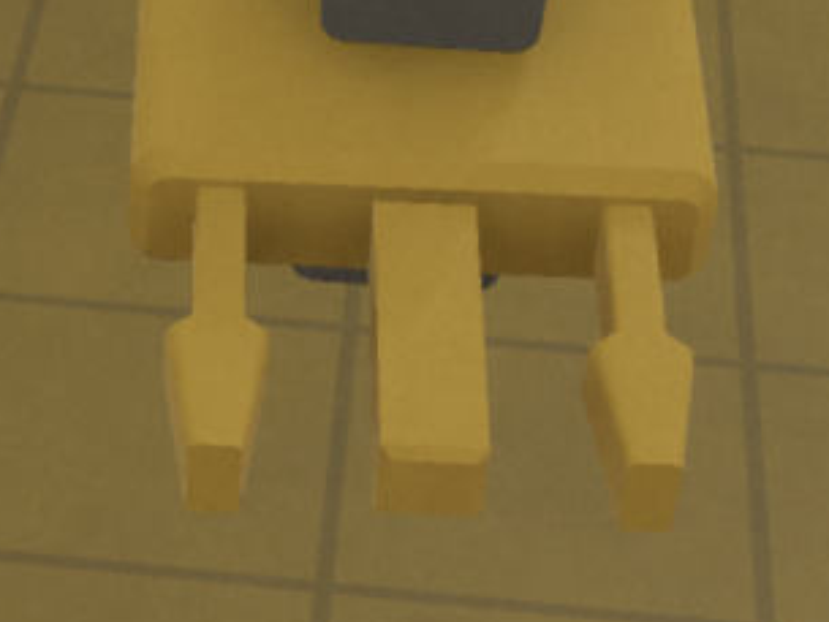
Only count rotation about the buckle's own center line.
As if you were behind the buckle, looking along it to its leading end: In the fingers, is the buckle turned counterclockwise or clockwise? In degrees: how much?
Clockwise, 2 degrees
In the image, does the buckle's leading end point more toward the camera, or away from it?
Toward
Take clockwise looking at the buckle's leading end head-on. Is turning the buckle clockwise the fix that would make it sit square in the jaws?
Yes
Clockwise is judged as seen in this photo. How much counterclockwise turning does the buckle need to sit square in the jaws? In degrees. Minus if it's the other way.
-2
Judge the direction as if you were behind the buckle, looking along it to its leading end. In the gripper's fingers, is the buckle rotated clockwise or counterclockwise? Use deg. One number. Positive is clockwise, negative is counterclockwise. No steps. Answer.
2
